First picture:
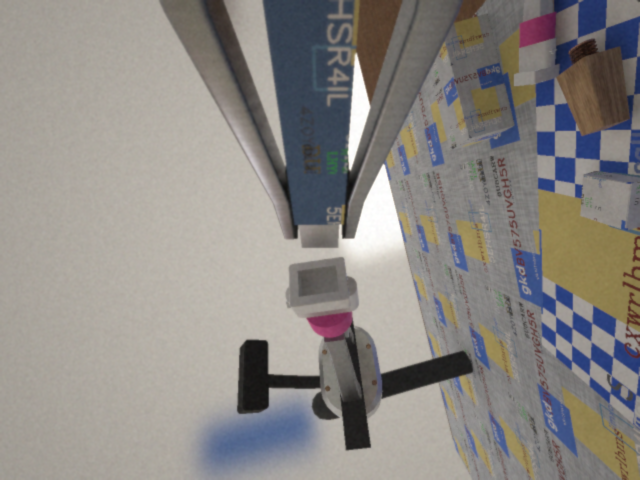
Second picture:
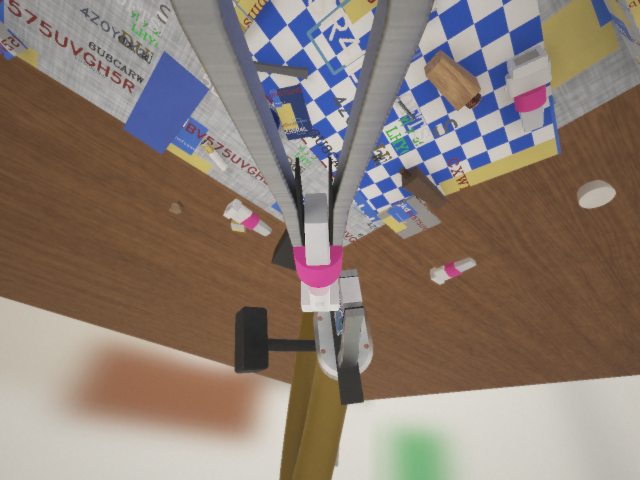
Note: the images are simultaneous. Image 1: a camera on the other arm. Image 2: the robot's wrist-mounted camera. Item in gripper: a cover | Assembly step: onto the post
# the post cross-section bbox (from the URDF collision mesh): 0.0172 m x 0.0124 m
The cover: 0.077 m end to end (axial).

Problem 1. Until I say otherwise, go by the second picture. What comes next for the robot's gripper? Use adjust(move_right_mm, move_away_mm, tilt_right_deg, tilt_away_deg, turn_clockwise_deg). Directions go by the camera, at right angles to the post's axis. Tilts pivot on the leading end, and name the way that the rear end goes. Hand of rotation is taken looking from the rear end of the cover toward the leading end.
adjust(19.4, 5.1, 1, -8, -5)
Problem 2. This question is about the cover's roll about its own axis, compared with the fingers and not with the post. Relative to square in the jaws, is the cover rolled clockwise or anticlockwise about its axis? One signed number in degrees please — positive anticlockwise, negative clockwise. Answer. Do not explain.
0
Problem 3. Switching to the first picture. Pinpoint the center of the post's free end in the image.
(320,237)
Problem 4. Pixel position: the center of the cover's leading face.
(317,280)
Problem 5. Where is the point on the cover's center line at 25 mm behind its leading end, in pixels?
(325,301)
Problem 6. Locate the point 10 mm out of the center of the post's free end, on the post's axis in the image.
(320,248)
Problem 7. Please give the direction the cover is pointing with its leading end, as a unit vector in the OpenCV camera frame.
[-0.13, -0.54, -0.83]
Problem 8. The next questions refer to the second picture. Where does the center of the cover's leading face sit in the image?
(320,291)
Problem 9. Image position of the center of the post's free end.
(350,289)
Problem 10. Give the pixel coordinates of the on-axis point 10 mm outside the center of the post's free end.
(351,284)
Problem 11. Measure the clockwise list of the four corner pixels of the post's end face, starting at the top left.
(339,278), (358,276), (362,301), (343,303)
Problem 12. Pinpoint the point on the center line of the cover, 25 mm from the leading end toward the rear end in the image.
(319,270)
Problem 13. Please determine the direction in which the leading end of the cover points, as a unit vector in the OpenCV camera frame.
[0.00, 0.57, 0.82]
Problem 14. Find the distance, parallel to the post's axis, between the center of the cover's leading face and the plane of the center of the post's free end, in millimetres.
6.8 mm
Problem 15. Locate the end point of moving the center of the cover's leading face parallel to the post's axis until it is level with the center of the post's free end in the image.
(320,294)
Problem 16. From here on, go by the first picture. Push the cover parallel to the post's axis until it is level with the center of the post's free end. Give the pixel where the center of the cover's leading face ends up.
(317,273)
